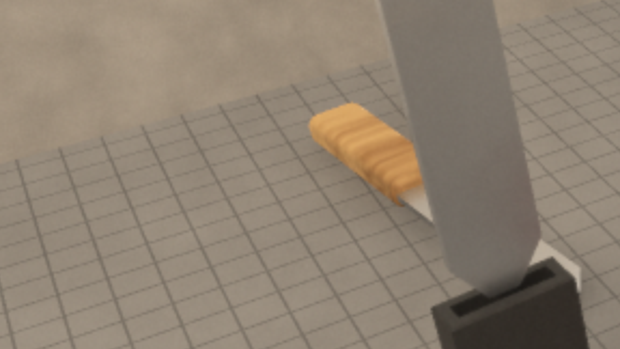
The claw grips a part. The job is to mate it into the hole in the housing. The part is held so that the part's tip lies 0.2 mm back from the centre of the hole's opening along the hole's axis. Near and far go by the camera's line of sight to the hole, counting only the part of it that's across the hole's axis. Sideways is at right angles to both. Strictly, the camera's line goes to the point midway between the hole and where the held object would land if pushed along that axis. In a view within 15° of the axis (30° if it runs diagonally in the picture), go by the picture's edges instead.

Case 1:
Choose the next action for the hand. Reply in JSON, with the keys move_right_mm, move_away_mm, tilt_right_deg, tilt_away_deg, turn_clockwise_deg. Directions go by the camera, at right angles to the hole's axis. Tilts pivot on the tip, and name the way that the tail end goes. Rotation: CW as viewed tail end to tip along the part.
{"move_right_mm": 0.0, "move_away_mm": 0.0, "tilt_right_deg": 0, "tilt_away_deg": 0, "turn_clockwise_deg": 0}
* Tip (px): x=503, y=290
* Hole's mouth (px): x=503, y=290
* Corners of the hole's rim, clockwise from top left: x=448, y=306, x=546, y=265, x=556, y=275, x=458, y=317
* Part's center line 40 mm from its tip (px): x=452, y=73
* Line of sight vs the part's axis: 55°
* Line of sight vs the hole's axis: 55°
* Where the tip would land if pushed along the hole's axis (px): x=503, y=290
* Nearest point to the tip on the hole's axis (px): x=503, y=290
